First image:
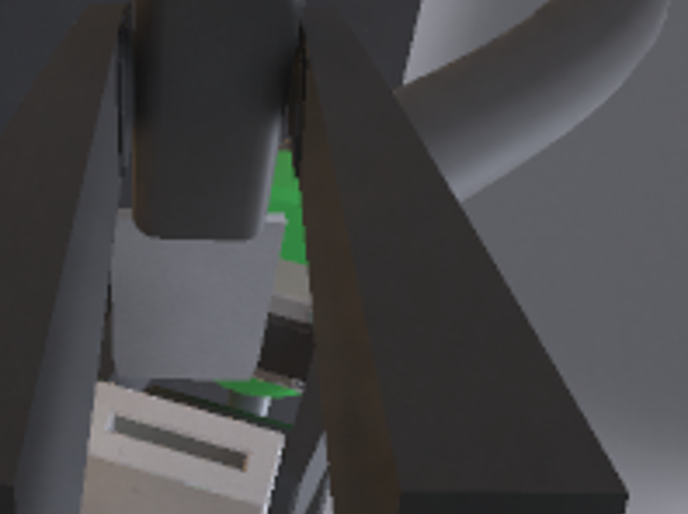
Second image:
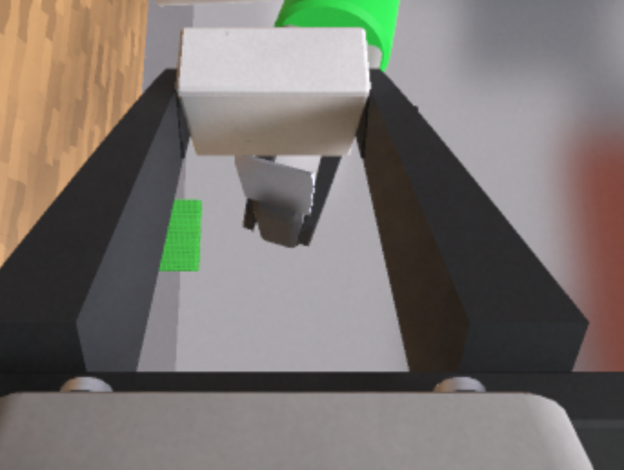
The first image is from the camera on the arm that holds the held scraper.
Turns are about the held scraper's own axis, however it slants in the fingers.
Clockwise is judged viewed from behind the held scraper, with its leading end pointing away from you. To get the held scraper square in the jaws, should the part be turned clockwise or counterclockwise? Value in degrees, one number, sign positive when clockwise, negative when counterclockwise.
+1
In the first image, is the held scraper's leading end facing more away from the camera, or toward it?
Away
